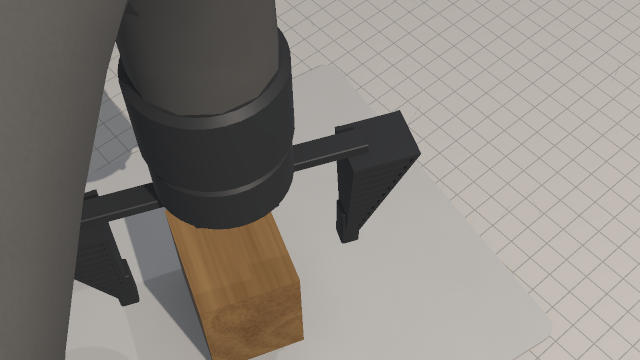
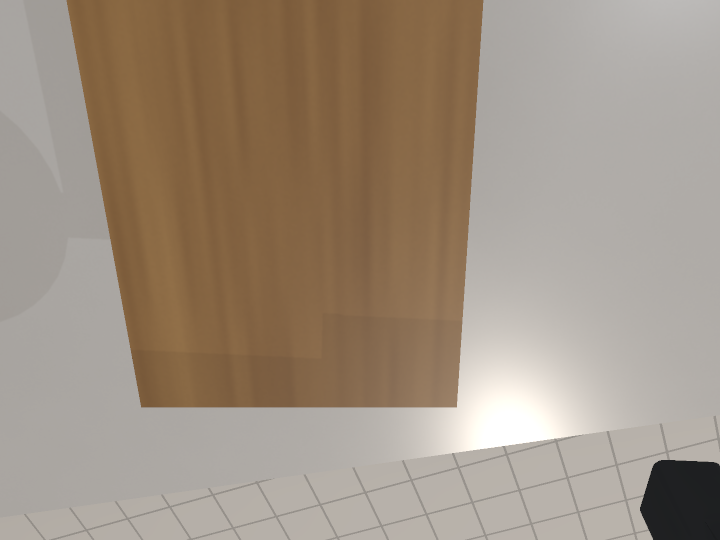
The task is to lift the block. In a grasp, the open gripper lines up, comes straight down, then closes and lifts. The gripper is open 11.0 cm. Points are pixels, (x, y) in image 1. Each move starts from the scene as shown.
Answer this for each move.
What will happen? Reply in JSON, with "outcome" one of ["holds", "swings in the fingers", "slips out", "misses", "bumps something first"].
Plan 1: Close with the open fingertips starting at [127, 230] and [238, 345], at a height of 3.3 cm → {"outcome": "slips out"}
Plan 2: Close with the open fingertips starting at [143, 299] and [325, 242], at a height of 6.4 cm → {"outcome": "holds"}
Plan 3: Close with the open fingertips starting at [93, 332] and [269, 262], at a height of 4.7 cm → {"outcome": "bumps something first"}
